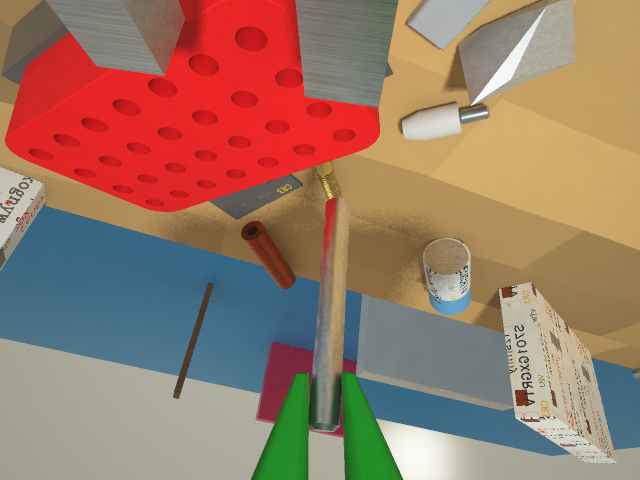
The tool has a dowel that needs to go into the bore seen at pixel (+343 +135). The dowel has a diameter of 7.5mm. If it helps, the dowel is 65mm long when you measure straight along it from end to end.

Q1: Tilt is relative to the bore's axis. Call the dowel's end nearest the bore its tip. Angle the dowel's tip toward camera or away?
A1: toward
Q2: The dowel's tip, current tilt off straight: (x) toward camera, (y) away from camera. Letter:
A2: y
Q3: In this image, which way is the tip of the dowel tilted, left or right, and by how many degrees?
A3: Right, 4.7 degrees
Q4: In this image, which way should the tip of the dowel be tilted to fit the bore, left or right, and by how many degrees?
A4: Left, 4.7 degrees
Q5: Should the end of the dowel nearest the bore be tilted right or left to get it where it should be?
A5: left
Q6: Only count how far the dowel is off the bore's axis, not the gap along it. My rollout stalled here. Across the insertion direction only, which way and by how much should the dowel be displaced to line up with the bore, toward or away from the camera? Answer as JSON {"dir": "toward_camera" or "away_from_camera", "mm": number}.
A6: {"dir": "away_from_camera", "mm": 6.9}
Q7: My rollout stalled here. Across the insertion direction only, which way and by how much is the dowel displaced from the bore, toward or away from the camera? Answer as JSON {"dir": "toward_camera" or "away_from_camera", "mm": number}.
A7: {"dir": "toward_camera", "mm": 6.9}
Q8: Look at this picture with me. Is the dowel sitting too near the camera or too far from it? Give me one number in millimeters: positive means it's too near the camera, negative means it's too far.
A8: +6.9 mm
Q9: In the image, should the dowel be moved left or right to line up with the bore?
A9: Right
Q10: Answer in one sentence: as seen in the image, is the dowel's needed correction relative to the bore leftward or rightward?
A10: Its needed correction is rightward.
